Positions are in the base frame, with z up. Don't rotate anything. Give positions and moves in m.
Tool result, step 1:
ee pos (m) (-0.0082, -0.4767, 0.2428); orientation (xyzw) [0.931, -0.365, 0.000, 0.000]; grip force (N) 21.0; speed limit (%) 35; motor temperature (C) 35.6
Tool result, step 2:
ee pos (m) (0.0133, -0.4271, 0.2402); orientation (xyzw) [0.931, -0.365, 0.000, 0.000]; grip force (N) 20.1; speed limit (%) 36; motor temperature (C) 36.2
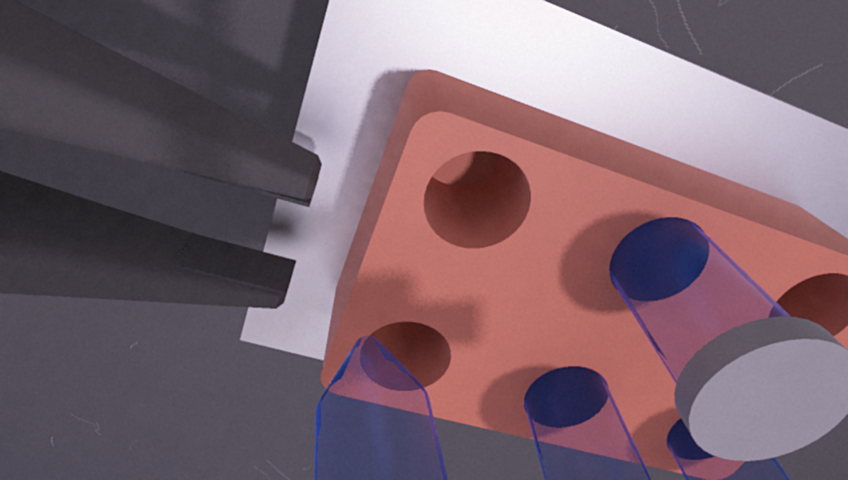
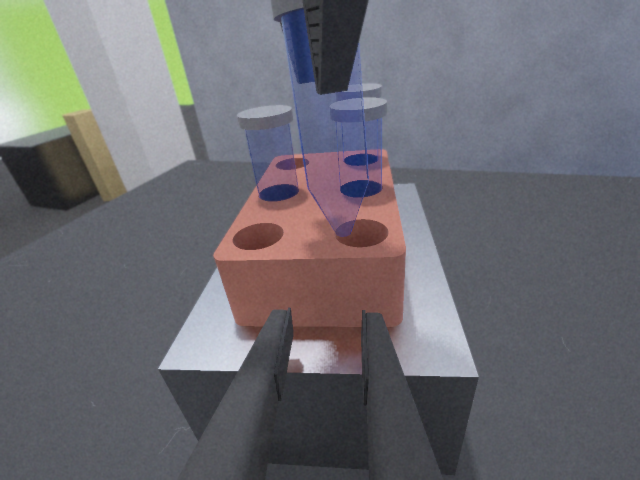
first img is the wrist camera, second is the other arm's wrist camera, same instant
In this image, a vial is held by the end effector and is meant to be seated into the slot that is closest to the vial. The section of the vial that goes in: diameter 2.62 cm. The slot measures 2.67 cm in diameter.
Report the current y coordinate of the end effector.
-0.4271
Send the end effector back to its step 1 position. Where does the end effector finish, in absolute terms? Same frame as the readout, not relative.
(-0.0082, -0.4767, 0.2428)
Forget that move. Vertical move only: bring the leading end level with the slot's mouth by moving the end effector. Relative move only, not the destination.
(0.0000, 0.0000, -0.0081)
